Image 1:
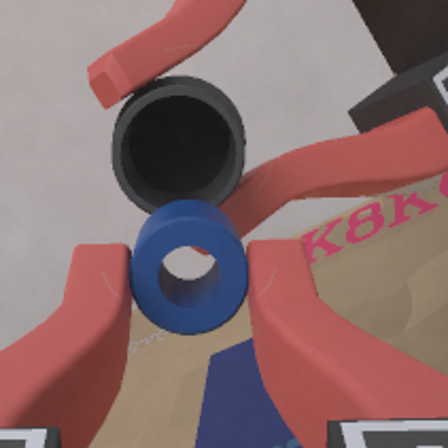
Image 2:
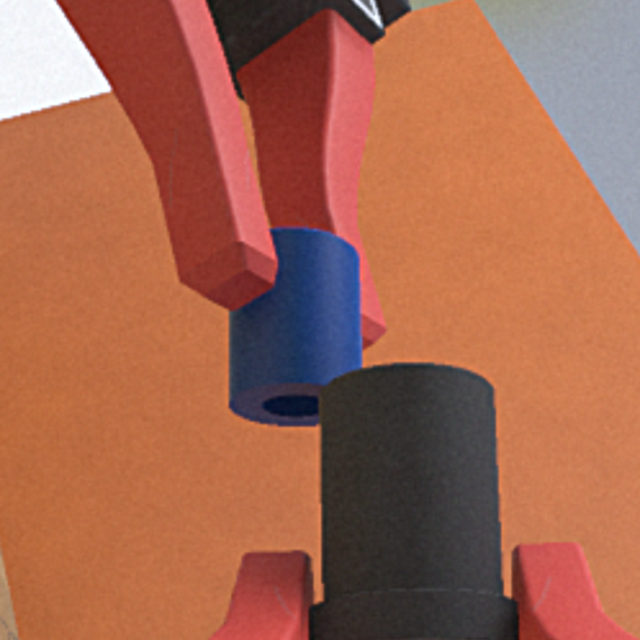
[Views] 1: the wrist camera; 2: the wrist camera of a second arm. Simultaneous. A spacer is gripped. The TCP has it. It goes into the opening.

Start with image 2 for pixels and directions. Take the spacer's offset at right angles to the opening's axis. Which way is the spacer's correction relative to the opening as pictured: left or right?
Right
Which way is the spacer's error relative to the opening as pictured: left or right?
Left
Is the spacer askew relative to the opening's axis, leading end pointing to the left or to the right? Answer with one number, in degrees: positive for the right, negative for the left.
0
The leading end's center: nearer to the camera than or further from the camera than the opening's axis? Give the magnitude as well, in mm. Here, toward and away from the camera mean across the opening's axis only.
7 mm further
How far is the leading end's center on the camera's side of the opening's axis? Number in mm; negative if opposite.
-7
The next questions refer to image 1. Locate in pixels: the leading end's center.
[188, 252]
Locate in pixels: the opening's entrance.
[178, 154]
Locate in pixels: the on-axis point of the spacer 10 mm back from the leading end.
[188, 264]
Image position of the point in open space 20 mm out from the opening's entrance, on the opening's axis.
[177, 166]
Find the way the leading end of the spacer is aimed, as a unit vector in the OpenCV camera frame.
[0.02, -0.20, 0.98]
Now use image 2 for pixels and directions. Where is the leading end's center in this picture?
[296, 406]
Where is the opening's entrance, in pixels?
[406, 392]
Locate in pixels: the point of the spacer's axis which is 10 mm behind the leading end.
[295, 325]
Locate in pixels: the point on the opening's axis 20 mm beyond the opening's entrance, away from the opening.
[401, 227]
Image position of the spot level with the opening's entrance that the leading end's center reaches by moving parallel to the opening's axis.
[296, 414]
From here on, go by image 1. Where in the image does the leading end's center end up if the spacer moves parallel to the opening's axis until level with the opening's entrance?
[188, 251]
